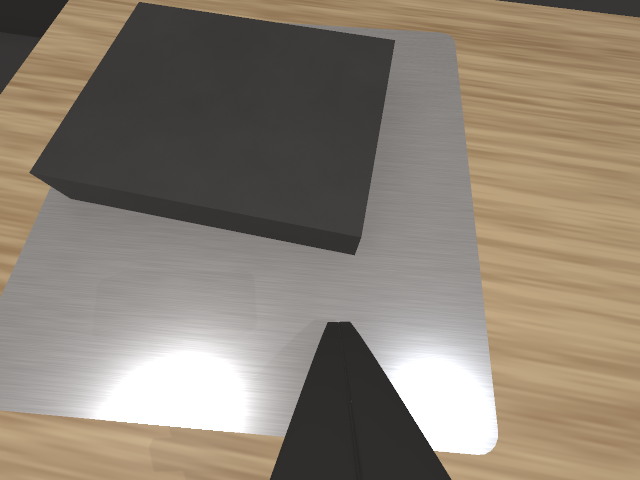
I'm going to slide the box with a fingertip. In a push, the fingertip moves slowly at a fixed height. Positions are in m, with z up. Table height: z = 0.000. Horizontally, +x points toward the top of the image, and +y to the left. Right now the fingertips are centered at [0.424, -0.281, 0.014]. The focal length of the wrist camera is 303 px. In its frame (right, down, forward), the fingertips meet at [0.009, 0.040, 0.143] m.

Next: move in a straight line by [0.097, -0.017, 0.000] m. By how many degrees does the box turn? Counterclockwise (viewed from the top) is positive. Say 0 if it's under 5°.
22
